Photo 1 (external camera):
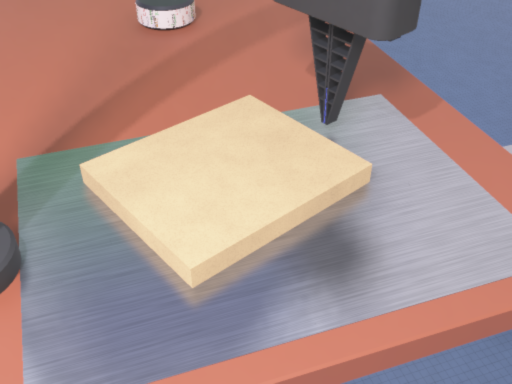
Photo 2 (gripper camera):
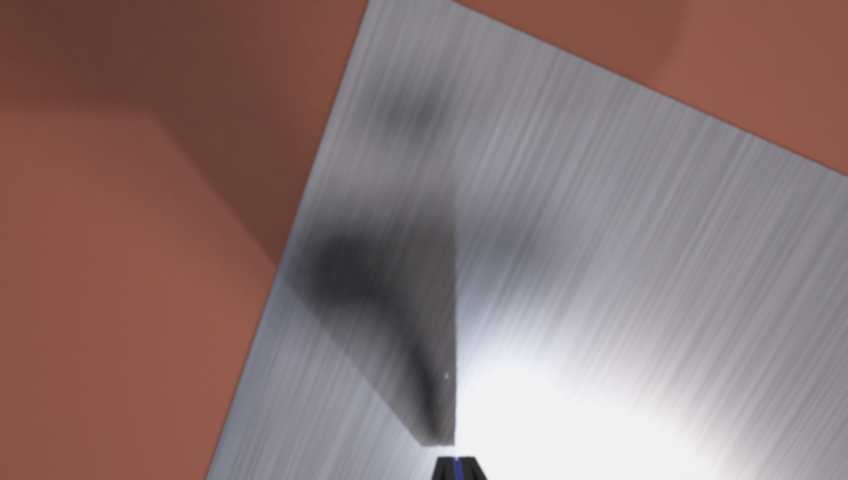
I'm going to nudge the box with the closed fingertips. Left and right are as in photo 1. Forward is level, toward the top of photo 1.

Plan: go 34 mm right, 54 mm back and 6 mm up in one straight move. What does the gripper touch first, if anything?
Nothing
